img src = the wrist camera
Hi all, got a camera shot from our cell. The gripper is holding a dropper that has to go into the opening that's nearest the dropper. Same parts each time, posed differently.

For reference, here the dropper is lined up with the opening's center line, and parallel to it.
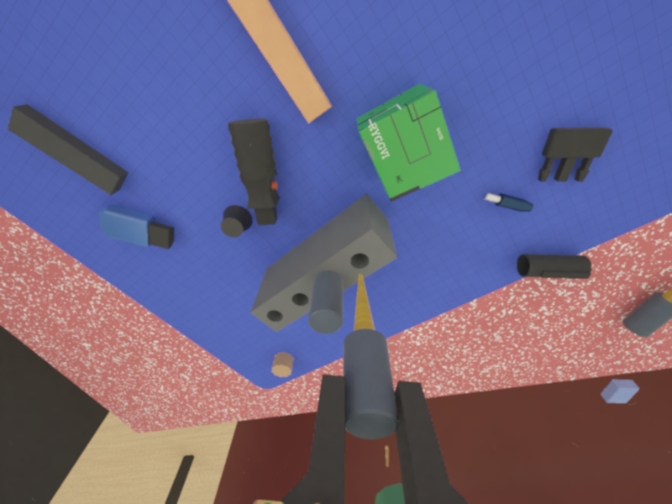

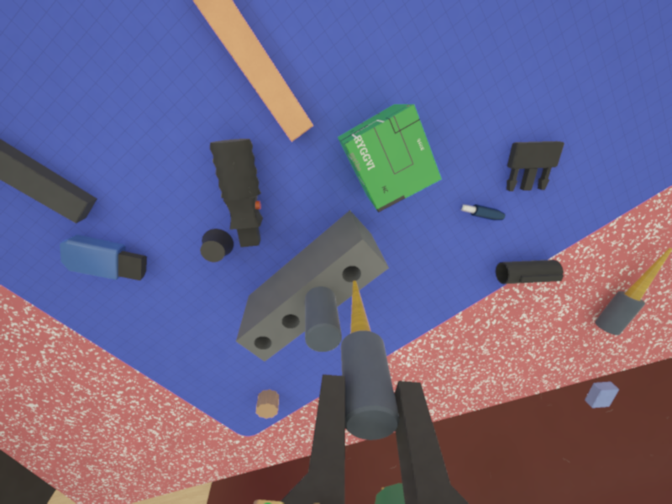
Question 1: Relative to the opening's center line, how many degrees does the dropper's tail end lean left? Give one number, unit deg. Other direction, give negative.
5.3
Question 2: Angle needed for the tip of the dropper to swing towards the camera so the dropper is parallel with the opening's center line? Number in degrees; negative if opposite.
-1.9

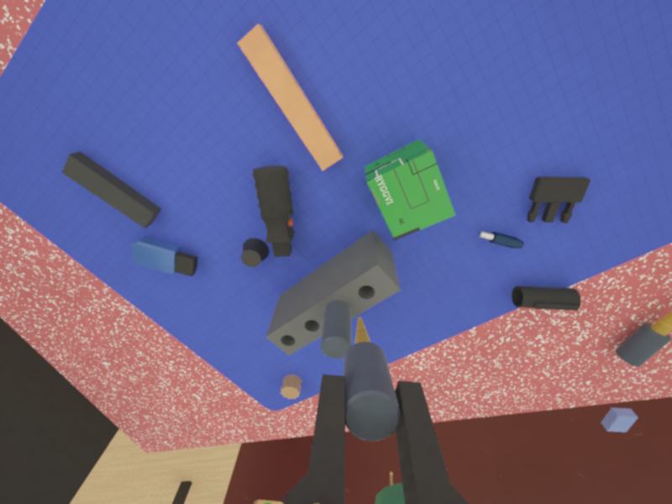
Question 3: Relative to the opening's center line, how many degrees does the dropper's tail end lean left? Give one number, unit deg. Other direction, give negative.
-2.4
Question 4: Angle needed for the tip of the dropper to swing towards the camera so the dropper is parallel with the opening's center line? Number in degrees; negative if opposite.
19.4

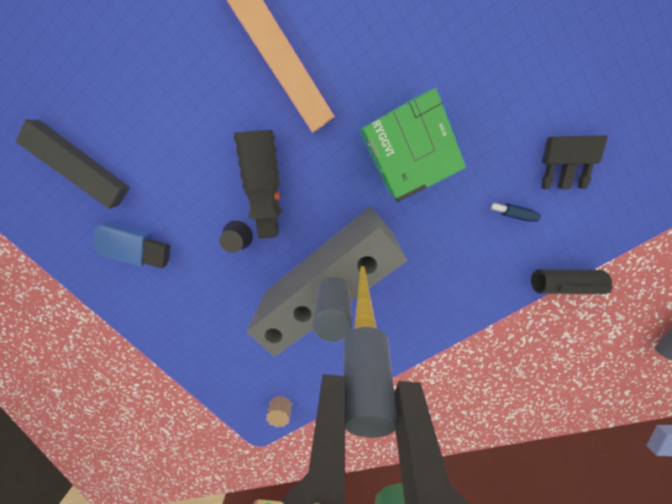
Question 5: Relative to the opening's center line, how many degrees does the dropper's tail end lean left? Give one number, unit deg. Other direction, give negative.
4.7
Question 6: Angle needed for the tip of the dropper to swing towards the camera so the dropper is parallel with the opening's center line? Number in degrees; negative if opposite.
-16.1

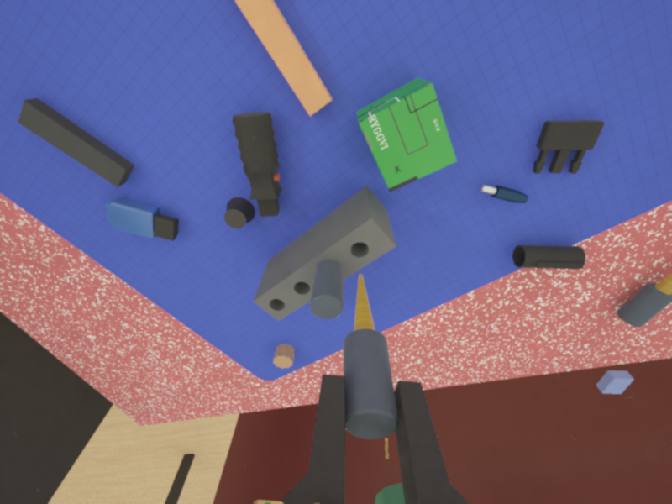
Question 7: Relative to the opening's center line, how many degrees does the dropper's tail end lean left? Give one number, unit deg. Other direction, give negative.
0.0
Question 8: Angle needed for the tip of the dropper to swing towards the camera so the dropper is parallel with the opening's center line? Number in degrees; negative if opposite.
0.0

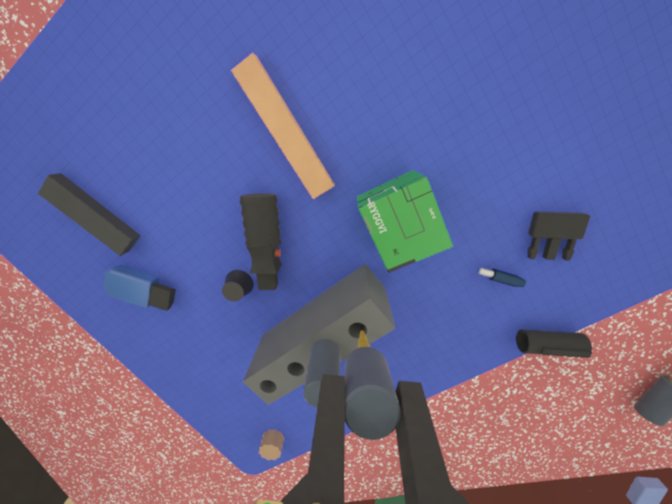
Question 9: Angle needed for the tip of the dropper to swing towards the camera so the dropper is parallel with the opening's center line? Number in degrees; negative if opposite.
17.6

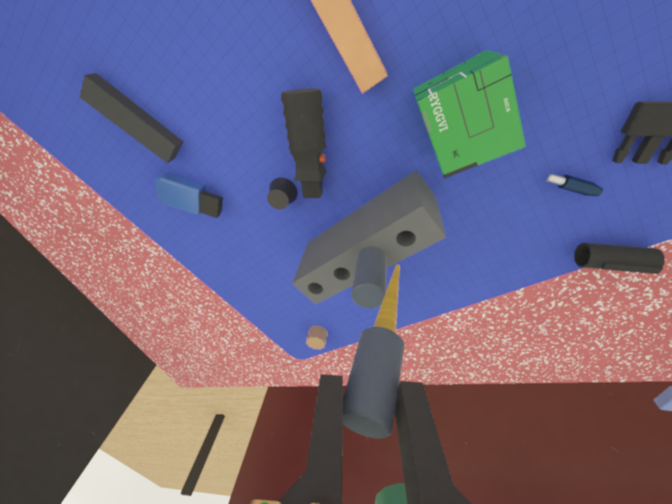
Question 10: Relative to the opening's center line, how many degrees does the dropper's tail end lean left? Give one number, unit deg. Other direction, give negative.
8.9
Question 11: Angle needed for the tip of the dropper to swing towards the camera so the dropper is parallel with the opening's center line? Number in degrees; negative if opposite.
-2.8

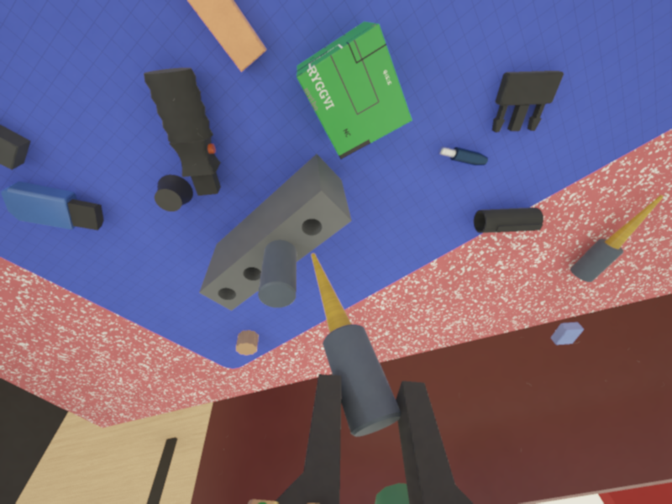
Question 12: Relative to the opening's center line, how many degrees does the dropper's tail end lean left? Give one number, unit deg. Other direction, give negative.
-13.4
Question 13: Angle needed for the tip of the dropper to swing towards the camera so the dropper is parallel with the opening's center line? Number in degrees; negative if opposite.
-10.2
